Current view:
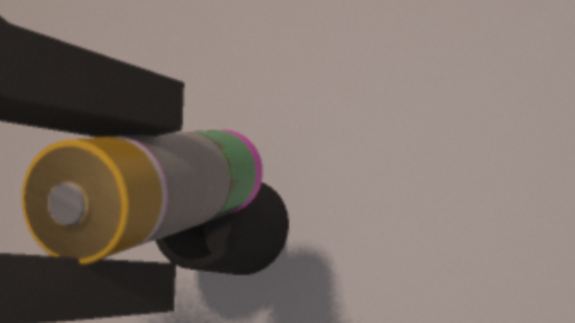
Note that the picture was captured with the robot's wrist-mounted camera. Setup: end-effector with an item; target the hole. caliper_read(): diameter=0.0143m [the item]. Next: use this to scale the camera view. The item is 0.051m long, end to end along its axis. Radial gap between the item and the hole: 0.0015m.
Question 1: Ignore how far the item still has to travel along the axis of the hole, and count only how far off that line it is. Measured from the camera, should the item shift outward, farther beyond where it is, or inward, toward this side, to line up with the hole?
Outward
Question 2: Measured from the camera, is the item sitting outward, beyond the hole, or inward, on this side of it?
Inward
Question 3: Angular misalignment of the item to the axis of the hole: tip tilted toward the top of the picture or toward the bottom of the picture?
up
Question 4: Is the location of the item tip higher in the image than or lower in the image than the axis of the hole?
higher
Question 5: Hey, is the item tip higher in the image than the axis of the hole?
yes
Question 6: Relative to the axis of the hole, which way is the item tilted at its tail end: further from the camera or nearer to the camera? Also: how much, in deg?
nearer, 12.7 deg
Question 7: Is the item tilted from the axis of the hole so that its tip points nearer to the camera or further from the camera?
further
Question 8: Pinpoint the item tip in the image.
(222, 171)
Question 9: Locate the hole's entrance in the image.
(194, 216)
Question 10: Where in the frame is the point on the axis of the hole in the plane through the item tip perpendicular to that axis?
(152, 206)
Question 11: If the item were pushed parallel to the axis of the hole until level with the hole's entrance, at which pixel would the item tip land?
(261, 184)
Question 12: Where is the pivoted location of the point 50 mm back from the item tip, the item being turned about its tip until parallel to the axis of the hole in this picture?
(15, 101)
